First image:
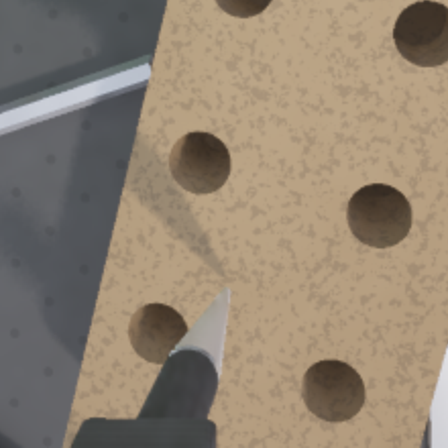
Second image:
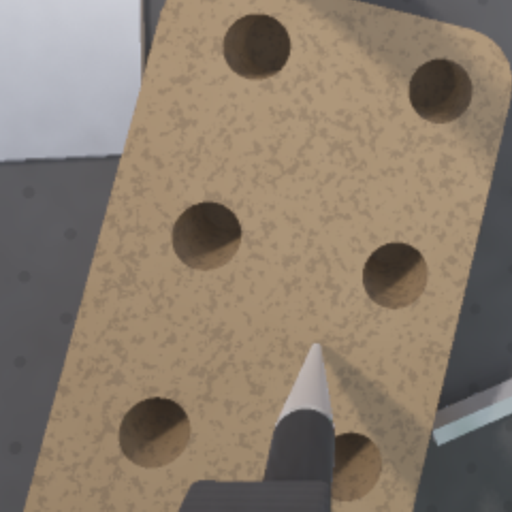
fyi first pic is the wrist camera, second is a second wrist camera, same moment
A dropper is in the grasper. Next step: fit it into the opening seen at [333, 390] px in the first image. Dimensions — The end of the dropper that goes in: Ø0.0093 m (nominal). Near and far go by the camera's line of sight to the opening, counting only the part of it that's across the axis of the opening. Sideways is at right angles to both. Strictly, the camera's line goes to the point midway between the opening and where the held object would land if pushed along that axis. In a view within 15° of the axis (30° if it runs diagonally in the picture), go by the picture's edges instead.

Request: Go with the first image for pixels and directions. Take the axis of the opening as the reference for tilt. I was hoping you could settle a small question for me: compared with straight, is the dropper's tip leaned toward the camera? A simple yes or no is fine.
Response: No
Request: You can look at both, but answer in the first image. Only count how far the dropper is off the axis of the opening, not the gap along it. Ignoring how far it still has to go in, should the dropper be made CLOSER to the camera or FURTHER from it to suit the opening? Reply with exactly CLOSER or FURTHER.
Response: FURTHER
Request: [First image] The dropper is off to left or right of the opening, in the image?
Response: Left
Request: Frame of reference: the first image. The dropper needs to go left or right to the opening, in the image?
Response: Right
